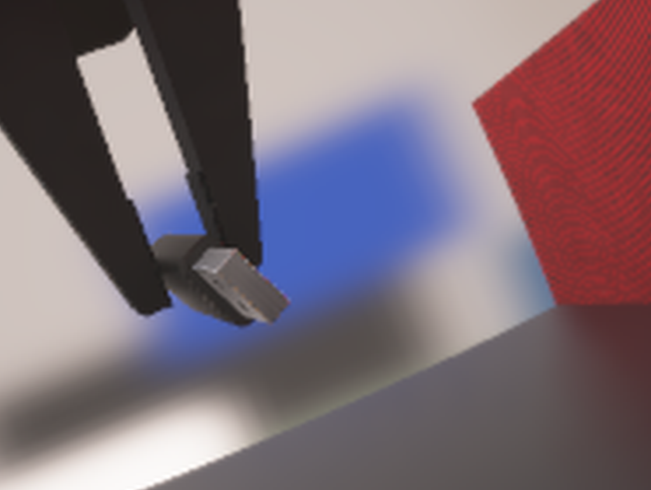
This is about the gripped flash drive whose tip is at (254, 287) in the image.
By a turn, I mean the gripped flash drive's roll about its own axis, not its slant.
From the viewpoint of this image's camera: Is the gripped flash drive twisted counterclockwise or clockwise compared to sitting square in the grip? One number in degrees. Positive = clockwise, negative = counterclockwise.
-26
